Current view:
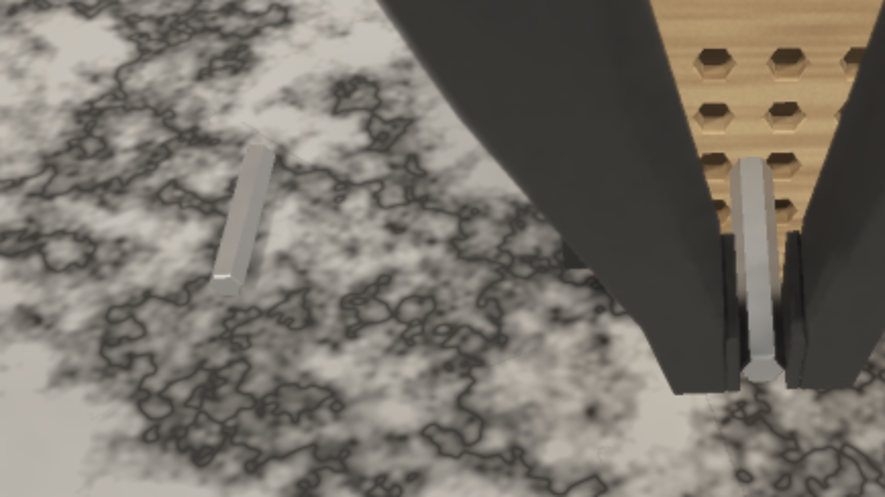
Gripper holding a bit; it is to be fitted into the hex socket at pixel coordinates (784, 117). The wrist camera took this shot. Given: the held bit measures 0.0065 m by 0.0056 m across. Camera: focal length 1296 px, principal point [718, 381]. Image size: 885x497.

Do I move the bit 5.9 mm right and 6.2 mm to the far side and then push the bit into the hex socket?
No. Swing the bit's rear end 2 degrees to the near side, pivoting on its leading end. Roll it 2 degrees clockwise, as seen from its rear end. Then make that move, and slide it straight in.
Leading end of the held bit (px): [750, 169]
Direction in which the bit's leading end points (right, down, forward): [-0.03, -0.80, 0.60]
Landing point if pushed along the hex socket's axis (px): [745, 90]
